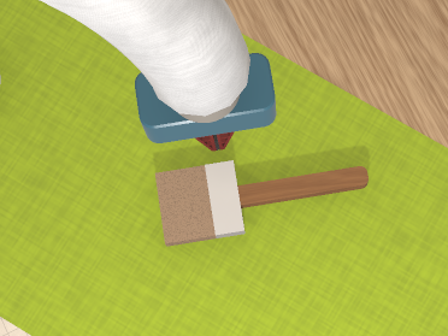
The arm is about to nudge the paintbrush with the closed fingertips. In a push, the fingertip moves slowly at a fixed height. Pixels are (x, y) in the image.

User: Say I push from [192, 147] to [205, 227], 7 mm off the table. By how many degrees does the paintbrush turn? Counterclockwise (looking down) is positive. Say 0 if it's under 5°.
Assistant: 28

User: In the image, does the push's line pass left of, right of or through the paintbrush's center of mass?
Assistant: Left of it

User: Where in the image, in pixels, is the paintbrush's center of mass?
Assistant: [236, 197]

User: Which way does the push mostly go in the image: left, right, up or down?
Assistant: down
